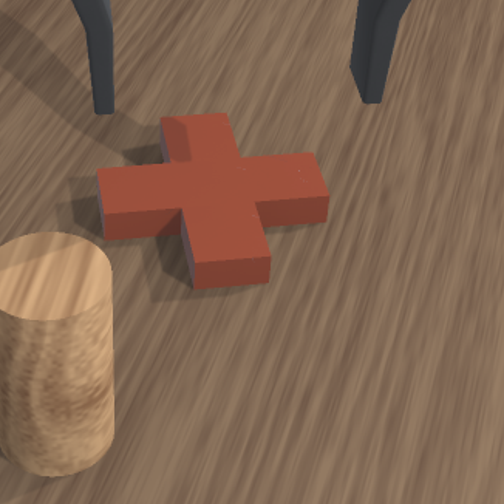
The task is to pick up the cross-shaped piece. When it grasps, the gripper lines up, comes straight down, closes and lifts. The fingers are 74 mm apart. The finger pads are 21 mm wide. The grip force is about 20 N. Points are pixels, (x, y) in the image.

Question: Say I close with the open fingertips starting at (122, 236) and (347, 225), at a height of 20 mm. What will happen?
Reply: The fingers miss it, and close on air.
